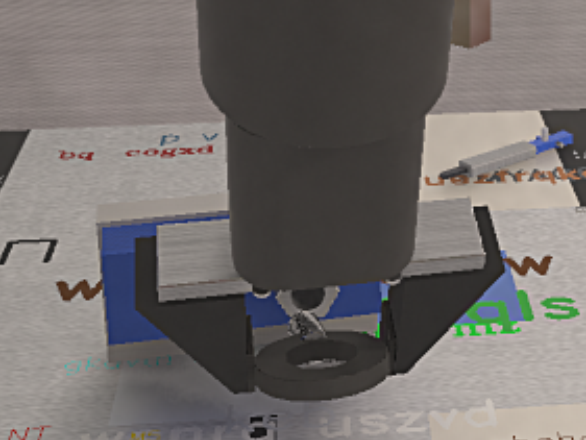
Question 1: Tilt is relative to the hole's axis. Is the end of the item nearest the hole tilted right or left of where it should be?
left
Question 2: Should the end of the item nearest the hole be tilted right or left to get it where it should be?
right
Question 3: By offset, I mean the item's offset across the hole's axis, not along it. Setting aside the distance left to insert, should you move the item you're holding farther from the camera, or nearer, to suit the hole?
Nearer
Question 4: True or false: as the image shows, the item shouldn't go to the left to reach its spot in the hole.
True
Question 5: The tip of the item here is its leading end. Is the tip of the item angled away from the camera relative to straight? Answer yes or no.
yes
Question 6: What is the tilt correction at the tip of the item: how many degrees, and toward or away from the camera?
10° toward the camera
